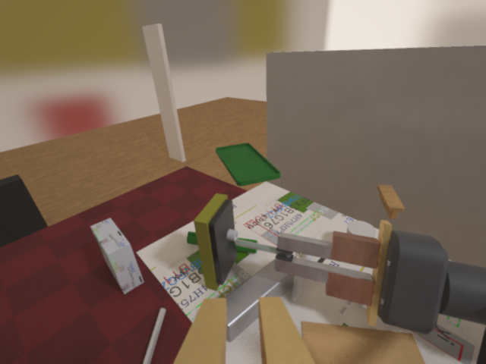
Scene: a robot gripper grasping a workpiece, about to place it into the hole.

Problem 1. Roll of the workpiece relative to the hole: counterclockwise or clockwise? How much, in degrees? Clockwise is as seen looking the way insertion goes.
Unclear from this view: probably between 55° clockwise and 19° counterclockwise. I'd look again from closer, or from another side.
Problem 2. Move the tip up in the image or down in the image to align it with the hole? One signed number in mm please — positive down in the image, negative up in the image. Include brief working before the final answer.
Tip at (235, 241), hole at (236, 236)
Gap along the axis ≈ 2.9 mm
Pushed straight in, it lands at (233, 241)
Its miss has a component of 5.8 px down in the image
Scale that way ≈ 0.92 px/mm
Offset = 5.8 / 0.92 = 6.3 mm
Final answer: -6.3
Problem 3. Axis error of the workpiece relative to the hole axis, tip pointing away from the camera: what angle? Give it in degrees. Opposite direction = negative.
3
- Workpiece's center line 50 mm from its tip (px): (280, 251)
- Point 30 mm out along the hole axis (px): (261, 241)
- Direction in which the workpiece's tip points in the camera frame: [-0.92, -0.11, 0.37]
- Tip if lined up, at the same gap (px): (238, 236)
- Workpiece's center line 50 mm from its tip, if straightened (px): (280, 251)
